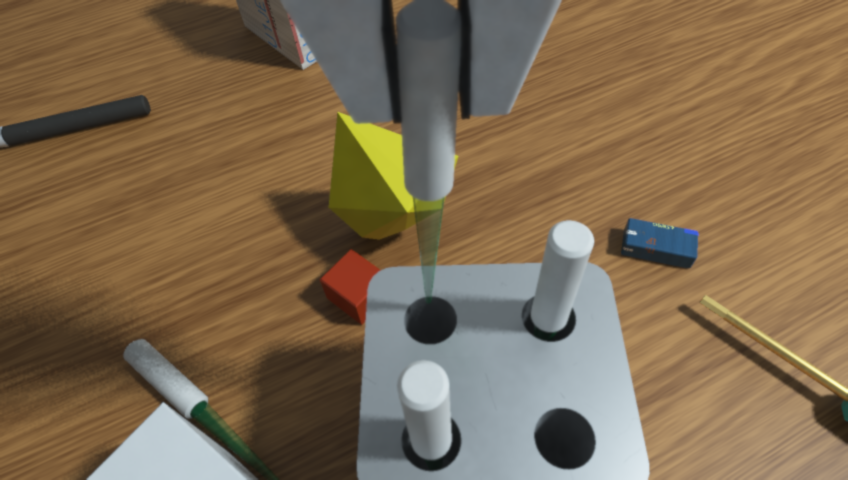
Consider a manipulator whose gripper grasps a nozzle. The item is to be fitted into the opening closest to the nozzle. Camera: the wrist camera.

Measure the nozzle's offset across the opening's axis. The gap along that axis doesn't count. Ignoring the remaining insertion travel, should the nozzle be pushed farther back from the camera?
No.
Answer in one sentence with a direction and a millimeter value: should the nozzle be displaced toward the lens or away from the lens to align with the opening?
It should be displaced 4 mm toward the lens.
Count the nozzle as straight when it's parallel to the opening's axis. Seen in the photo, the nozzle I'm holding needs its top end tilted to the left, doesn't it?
Yes
